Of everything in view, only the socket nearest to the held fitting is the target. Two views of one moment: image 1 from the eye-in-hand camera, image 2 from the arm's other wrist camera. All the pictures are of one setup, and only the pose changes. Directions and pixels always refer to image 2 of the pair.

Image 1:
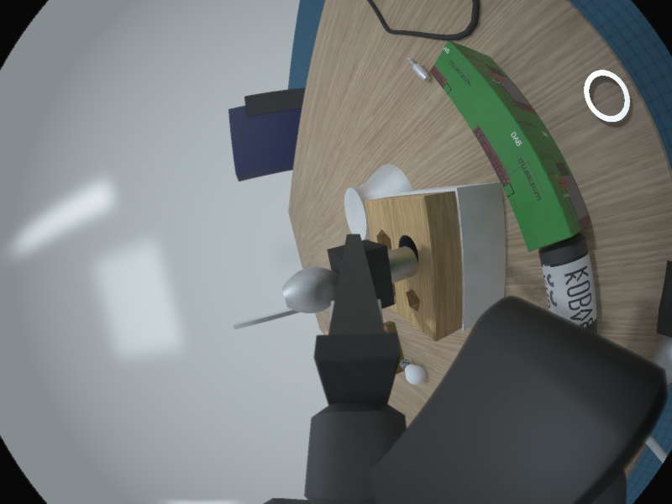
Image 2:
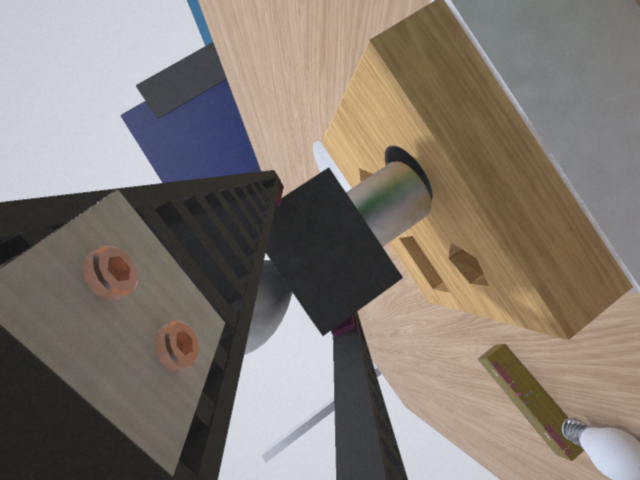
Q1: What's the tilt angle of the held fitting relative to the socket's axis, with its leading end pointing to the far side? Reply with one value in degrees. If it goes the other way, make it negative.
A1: 0

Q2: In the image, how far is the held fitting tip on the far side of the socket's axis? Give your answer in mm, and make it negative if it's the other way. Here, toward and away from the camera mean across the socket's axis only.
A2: -9.0

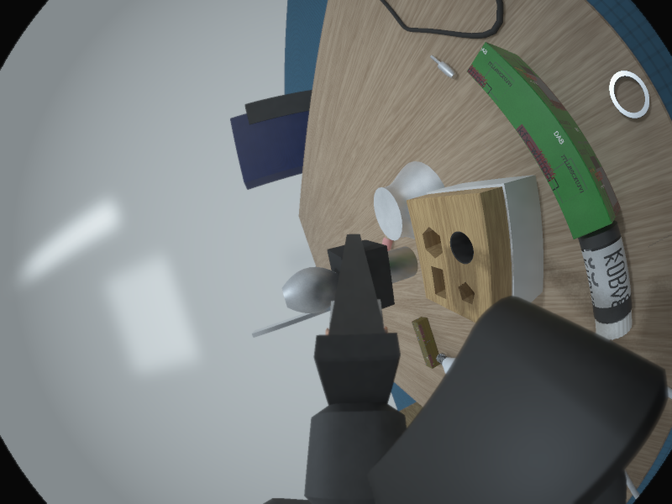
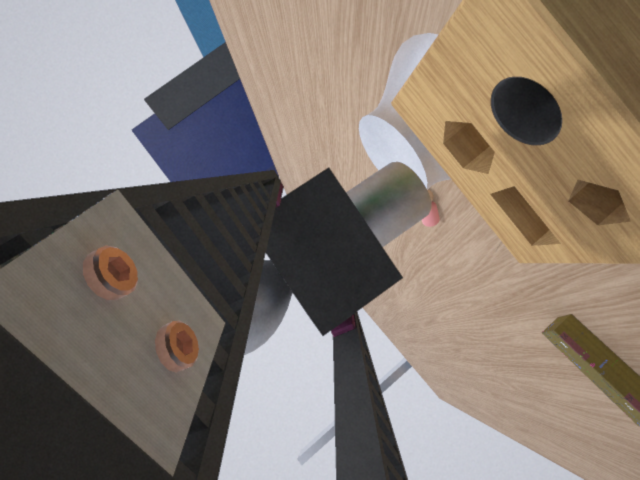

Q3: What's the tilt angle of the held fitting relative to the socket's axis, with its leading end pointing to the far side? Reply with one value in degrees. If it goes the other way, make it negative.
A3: 2

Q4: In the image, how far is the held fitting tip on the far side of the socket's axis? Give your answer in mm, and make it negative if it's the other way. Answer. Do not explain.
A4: 5.5
